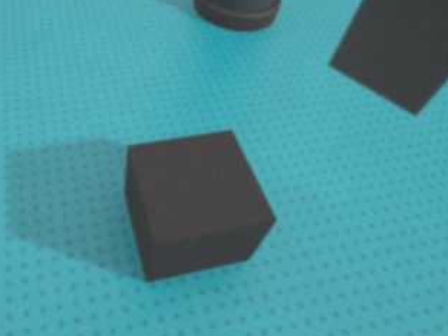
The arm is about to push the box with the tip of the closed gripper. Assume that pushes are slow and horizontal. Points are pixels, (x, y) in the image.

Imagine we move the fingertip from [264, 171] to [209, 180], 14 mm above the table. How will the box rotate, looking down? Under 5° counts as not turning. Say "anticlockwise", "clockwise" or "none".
anticlockwise
